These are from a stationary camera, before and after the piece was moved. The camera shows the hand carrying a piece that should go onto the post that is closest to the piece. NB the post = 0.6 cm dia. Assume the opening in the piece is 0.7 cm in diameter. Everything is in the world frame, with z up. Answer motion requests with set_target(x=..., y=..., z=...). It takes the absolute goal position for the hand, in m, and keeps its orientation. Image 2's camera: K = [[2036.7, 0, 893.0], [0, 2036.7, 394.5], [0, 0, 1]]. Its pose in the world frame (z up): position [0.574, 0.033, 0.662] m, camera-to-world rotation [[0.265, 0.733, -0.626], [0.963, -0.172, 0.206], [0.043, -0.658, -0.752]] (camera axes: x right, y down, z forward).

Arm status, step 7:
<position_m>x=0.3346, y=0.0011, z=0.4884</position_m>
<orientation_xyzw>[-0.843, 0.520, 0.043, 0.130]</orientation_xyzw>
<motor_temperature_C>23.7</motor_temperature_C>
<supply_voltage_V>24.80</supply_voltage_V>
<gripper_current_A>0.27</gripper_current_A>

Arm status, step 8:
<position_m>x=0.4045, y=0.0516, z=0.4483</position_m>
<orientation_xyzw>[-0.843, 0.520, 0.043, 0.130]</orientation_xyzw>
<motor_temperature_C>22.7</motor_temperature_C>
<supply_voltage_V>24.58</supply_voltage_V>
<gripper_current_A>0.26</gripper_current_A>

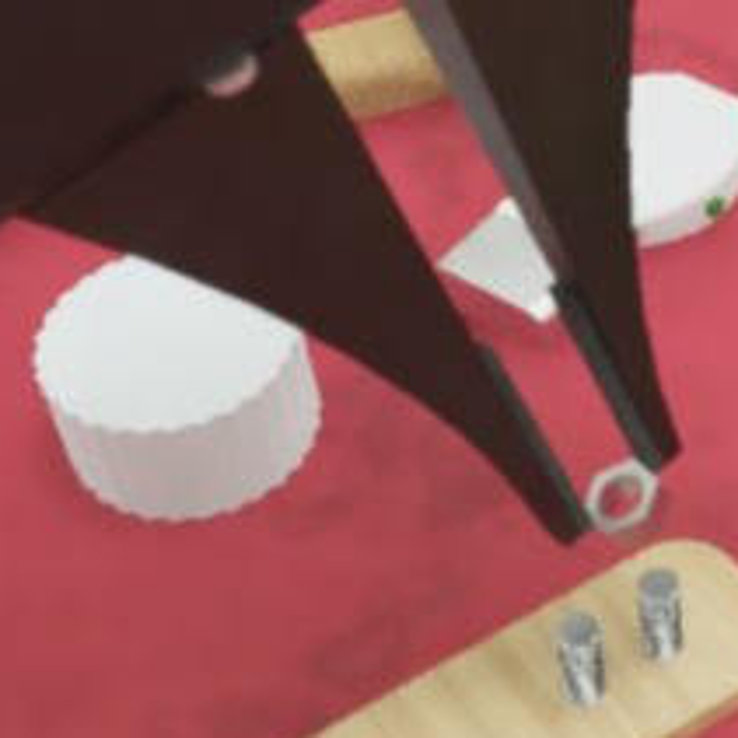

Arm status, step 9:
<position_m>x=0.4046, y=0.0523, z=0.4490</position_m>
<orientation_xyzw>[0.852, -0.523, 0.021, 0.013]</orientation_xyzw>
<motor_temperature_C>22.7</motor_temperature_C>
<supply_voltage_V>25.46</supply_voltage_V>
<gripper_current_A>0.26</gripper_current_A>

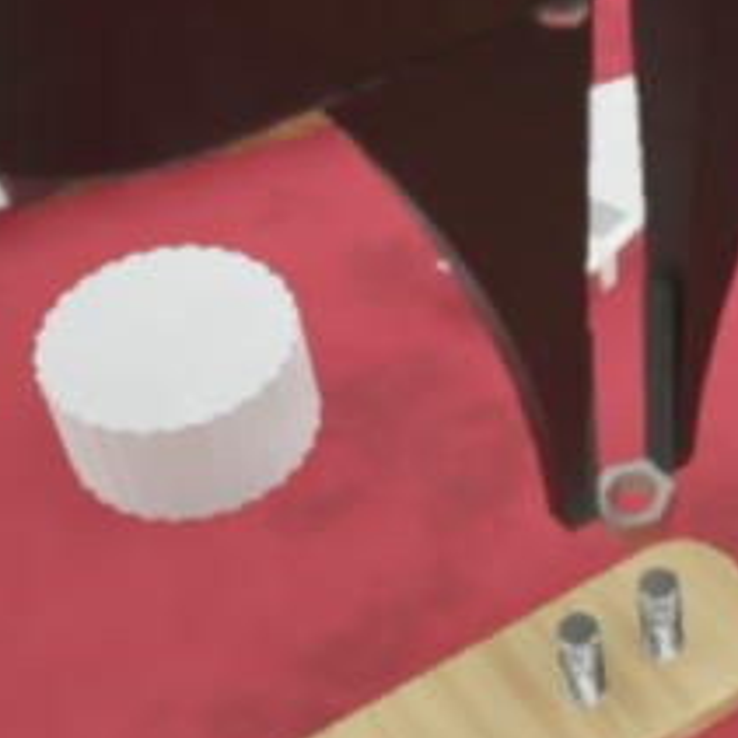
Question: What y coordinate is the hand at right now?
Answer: 0.0523
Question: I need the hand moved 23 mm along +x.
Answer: set_target(x=0.4276, y=0.0523, z=0.4490)
